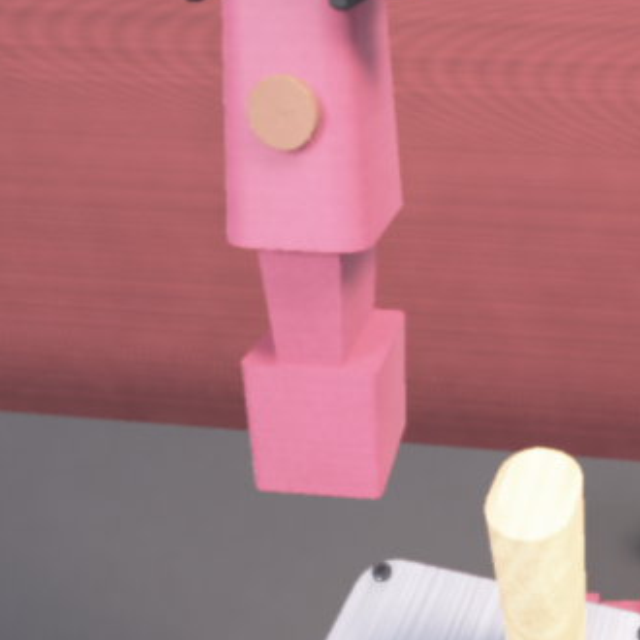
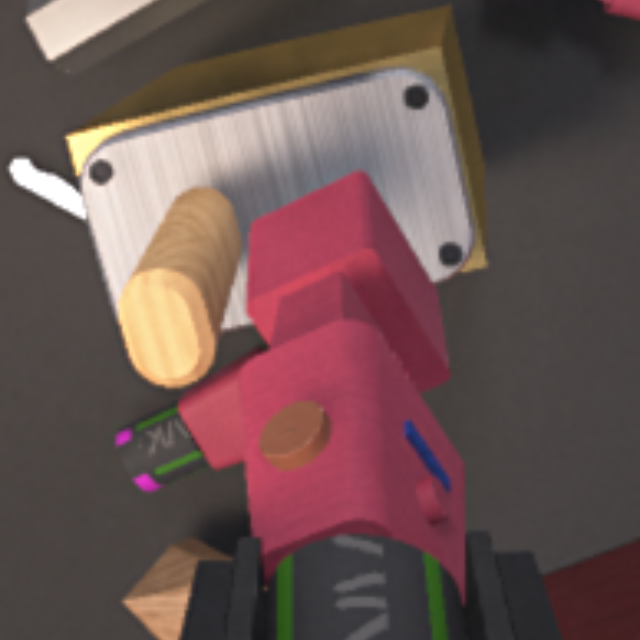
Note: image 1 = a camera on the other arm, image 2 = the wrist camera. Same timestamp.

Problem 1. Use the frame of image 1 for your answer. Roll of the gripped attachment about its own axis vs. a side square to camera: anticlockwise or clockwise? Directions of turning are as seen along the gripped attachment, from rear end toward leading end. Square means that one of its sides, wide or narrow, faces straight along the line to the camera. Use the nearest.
clockwise
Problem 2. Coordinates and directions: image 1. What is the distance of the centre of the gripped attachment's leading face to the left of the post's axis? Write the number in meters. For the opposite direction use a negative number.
+0.027
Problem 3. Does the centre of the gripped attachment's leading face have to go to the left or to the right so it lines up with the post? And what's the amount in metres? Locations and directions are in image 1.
0.027 m right
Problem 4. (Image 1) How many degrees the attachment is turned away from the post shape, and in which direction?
15° counterclockwise
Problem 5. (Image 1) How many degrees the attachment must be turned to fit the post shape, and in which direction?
15° clockwise
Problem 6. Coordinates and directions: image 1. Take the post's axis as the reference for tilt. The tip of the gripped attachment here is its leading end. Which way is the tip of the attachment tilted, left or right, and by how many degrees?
Left, 11 degrees
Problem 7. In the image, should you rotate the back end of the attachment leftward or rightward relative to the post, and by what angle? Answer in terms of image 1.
Leftward, 11°
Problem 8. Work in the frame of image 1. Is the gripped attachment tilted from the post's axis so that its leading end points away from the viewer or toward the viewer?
toward
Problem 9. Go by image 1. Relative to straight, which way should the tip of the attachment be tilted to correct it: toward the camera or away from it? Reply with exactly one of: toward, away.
away
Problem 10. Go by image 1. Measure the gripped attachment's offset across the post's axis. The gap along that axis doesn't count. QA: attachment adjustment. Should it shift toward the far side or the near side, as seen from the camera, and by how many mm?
Near side, 8 mm
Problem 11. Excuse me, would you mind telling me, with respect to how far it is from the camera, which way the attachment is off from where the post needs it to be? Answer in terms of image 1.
Too far from the camera
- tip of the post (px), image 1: x=533, y=483
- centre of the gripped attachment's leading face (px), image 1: x=336, y=453
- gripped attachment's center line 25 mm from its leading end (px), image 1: x=326, y=287
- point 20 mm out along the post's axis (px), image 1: x=523, y=377
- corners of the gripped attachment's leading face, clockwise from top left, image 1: x=299, y=414, x=406, y=422, x=380, y=500, x=253, y=491
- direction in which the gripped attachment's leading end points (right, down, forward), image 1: [-0.03, 0.88, 0.48]
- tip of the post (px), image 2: x=164, y=333
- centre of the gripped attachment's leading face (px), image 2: x=345, y=258
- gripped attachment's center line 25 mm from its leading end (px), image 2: x=352, y=378
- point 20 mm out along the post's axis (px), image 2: x=143, y=385
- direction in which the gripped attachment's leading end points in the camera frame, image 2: [-0.05, -0.57, 0.82]
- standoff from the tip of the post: 0.006 m
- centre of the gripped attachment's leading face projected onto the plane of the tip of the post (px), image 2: x=345, y=247
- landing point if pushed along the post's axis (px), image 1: x=345, y=481
